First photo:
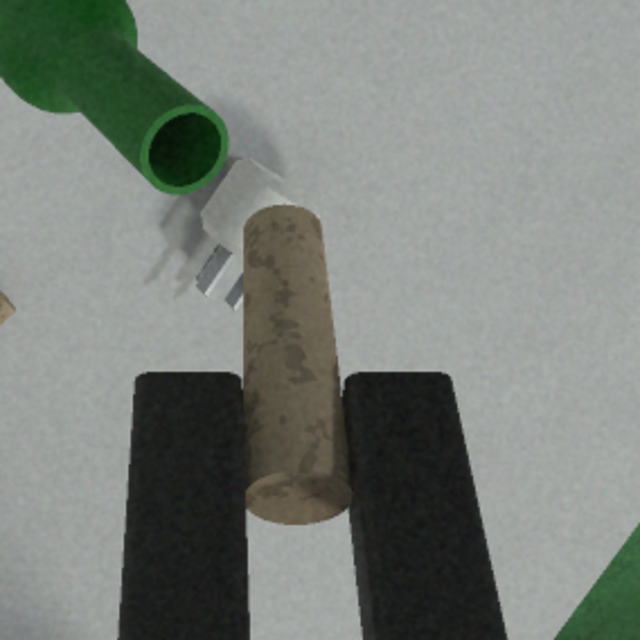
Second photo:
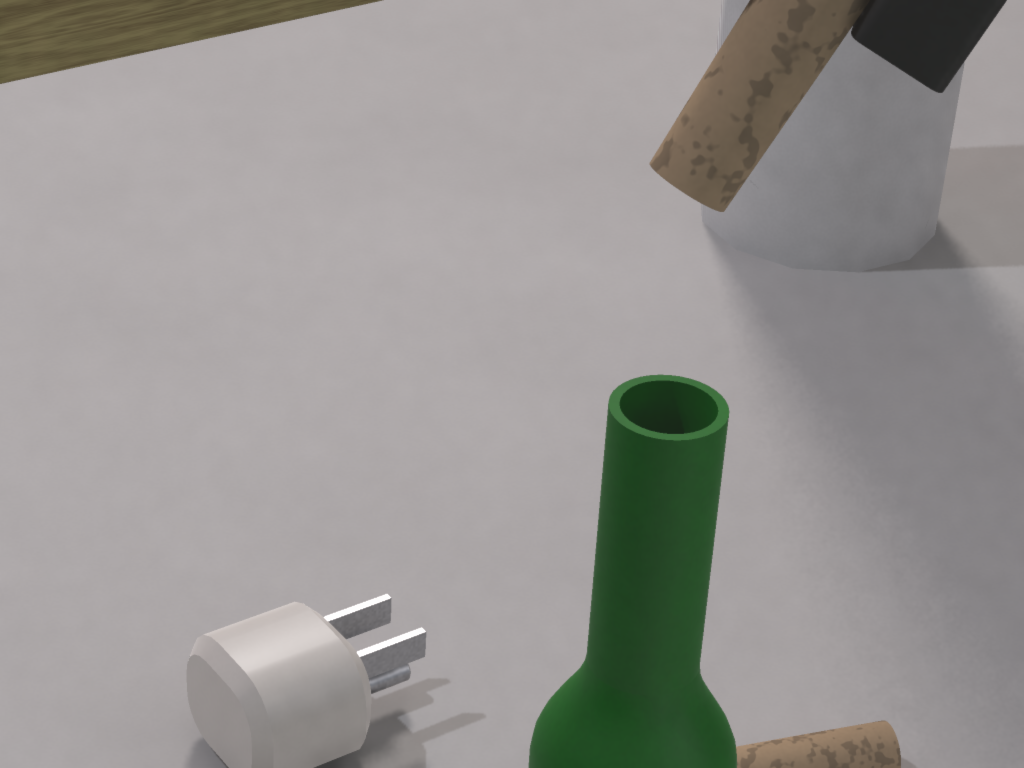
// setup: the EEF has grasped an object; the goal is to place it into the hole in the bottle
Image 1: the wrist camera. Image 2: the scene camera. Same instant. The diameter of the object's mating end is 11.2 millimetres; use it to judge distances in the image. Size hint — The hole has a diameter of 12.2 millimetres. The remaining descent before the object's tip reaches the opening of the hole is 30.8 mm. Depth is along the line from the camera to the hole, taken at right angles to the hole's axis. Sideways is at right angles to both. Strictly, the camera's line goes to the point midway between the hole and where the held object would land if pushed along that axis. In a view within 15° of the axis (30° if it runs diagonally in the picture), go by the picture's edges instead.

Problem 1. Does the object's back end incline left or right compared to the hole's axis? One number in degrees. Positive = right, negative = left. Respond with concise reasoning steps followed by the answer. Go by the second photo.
Tip at [686, 187]
20 mm back along its center line: [782, 41]
If it were straight, that would be at [702, 29]
The difference has a component of 81.0 px right
At about 8.86 px/mm, that's 81.0 / 8.86 = 9.1 mm
Its back end leans asin(9.1 / 20) = 27° that way, so its tip points left
Final answer: 27
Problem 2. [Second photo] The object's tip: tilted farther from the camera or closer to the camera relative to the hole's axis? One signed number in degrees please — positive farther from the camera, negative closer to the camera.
-18
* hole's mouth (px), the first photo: [185, 150]
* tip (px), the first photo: [282, 230]
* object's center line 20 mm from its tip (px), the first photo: [289, 357]
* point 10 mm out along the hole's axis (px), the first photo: [213, 175]
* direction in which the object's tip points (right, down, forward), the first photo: [0.00, -0.70, 0.71]
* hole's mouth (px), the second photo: [668, 406]
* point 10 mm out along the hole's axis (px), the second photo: [675, 337]
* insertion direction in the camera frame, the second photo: [-0.05, 0.84, 0.53]
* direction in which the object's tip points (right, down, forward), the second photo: [-0.53, 0.81, 0.25]
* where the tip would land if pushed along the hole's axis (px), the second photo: [664, 409]
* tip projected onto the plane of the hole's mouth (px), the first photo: [187, 145]
